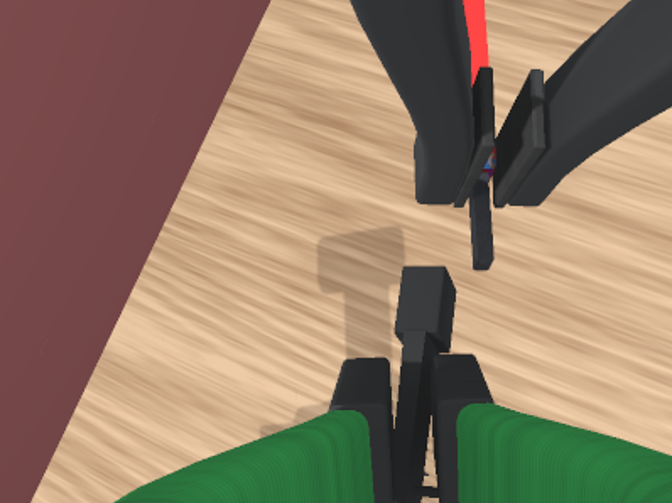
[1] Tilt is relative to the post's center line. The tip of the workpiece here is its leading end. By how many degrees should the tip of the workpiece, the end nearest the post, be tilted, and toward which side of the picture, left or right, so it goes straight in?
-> 9° to the left
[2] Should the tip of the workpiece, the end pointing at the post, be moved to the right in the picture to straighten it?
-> No
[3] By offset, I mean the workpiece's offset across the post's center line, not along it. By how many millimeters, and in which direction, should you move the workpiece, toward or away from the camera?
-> 5.0 mm away from the camera
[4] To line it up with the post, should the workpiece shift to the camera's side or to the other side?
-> the other side
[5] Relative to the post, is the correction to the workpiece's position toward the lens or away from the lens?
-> Away from the lens
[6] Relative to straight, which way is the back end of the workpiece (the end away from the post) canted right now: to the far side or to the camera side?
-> Camera side
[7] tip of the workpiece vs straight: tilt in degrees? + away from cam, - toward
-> +7°
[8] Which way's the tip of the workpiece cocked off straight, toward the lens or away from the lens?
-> Away
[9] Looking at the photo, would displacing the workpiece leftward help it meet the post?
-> No
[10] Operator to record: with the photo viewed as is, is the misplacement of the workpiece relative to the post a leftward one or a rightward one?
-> Leftward
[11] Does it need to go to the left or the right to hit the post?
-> right
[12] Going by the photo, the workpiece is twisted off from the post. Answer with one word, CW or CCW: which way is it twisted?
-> CCW
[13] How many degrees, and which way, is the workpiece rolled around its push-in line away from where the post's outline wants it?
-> 20° counterclockwise.
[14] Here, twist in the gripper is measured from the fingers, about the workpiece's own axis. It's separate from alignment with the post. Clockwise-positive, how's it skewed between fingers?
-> -14°
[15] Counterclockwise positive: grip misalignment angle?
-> +14°
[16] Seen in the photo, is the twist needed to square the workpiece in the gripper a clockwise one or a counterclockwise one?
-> It's a clockwise twist.
